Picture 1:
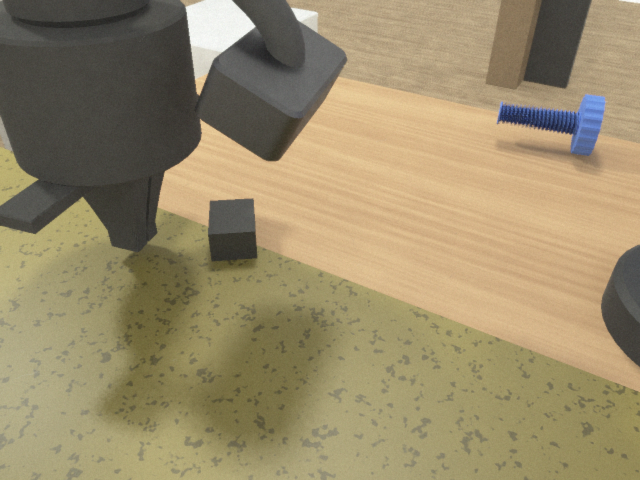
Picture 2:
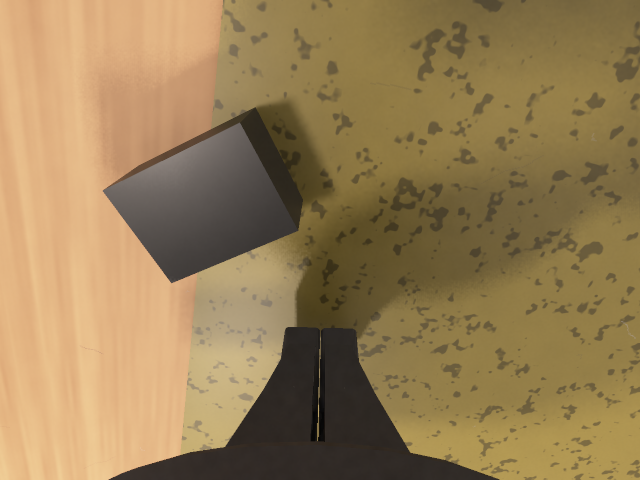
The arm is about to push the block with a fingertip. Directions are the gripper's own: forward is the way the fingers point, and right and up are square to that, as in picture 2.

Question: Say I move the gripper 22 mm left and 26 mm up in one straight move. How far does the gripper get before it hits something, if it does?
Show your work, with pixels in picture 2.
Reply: Path of the gripper's tip: (320, 350) to (229, 265)
Height above the table: 7 mm to 7 mm
After 26 mm, a finger hits the block at (196, 272).
Answer: About 26 mm

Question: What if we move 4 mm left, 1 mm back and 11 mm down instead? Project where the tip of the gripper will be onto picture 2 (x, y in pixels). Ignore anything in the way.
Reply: (304, 382)

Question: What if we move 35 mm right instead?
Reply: (453, 354)

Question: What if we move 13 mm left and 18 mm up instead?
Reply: (268, 294)

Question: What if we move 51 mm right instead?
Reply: (512, 356)
